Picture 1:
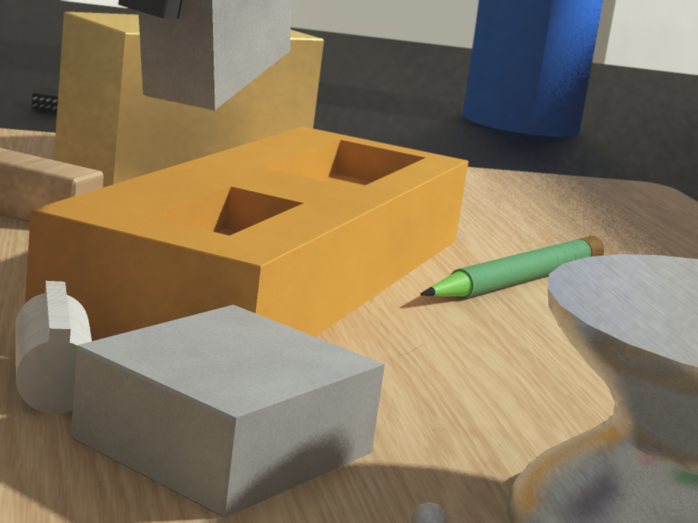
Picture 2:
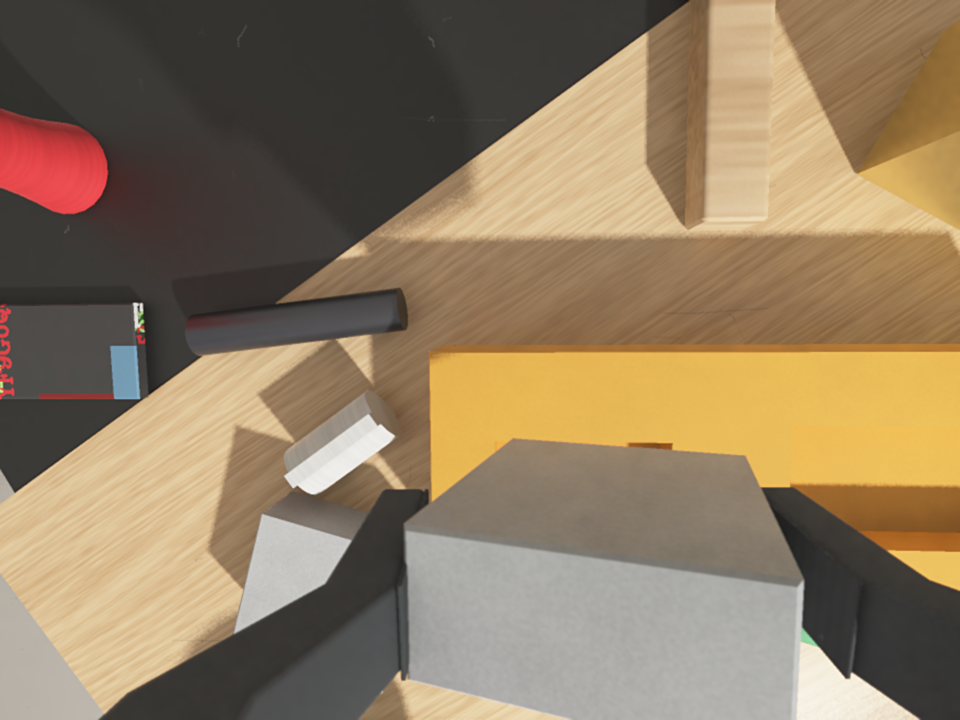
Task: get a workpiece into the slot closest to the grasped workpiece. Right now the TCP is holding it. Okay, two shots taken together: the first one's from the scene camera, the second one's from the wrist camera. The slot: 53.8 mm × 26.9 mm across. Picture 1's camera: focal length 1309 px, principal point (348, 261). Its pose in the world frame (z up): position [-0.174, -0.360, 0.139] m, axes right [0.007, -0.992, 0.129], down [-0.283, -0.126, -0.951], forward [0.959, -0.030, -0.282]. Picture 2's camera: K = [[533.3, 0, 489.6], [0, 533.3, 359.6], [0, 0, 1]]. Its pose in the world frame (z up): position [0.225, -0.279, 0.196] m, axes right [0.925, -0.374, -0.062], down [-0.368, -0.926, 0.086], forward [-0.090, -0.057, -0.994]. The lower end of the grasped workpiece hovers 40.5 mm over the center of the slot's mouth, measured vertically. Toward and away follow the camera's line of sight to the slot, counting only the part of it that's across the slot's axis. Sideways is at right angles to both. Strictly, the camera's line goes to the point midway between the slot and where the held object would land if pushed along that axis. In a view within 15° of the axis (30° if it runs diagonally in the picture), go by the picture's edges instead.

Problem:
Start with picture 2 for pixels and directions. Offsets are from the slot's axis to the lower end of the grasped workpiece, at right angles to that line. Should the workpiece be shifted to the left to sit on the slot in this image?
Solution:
Yes
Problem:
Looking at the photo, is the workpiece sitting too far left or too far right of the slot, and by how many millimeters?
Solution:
Too far right, 8 mm
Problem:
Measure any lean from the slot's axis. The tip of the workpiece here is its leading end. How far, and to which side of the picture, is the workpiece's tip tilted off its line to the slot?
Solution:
14.6° to the right
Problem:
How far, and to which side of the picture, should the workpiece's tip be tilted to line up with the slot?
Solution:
14.6° to the left
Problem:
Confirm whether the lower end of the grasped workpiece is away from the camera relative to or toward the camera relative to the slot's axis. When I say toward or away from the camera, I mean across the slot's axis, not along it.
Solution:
toward
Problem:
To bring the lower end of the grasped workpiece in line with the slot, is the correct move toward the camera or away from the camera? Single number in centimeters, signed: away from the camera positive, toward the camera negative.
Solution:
0.8
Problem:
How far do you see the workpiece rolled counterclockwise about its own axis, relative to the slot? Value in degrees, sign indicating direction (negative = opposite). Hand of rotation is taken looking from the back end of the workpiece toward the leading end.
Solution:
0.0
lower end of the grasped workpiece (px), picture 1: (219, 73)
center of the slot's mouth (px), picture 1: (230, 209)
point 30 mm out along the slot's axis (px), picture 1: (240, 115)
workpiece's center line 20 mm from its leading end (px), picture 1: (218, 12)
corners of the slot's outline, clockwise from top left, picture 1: (149, 216), (231, 186), (304, 203), (229, 235)
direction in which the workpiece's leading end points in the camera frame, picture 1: [-0.03, 0.86, 0.52]
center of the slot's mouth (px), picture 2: (582, 485)
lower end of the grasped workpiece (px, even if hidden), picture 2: (620, 496)
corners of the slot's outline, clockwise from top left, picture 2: (494, 441), (672, 442), (670, 529), (495, 526)
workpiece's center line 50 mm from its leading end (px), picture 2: (585, 614)
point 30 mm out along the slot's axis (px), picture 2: (595, 523)
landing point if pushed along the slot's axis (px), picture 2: (596, 451)
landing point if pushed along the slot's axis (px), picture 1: (206, 200)
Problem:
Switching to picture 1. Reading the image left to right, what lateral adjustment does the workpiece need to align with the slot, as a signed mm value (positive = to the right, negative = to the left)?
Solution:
+8 mm
